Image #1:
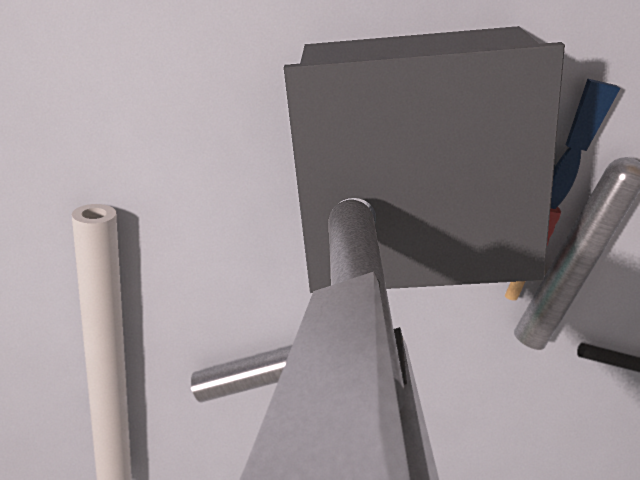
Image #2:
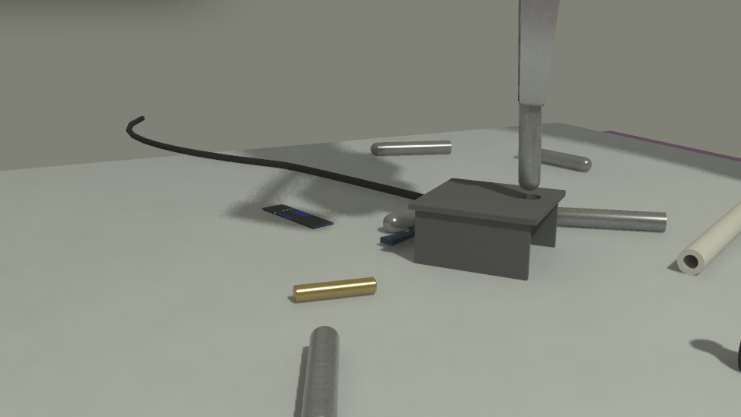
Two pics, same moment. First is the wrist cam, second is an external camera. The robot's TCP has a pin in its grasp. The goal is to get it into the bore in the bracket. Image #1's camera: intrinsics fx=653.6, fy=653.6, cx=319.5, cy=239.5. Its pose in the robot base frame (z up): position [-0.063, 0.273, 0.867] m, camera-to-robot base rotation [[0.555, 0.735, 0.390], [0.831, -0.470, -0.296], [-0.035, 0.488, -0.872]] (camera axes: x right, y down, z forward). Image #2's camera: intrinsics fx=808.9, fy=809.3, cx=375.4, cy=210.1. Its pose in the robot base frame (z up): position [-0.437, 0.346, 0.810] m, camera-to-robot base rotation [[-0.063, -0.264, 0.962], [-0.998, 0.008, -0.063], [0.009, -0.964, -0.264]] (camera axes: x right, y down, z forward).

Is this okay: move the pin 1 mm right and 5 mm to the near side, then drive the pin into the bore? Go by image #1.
Not yet. That move goes the wrong way. Tilt the pin's back end 2 degrees left, pivoting on its tip. Move the pin 1 mm right and 5 mm to the far side. Then slide it straight in.
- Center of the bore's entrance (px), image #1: [353, 218]
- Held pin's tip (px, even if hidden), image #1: [350, 212]
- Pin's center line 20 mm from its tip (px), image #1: [353, 246]
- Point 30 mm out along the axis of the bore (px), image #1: [354, 272]
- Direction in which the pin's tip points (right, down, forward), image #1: [-0.01, -0.48, 0.88]
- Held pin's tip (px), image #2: [529, 190]
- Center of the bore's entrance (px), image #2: [529, 196]
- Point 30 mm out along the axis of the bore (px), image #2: [532, 145]
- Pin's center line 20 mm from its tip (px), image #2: [529, 156]
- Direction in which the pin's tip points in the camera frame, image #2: [0.03, 0.97, 0.25]
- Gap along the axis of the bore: 5 mm
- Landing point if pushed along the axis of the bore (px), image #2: [528, 198]
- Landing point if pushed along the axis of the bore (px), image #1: [350, 204]
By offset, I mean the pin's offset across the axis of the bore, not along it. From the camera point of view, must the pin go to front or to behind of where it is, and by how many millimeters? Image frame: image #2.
To behind, 5 mm
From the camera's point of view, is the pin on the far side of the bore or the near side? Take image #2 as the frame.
The near side
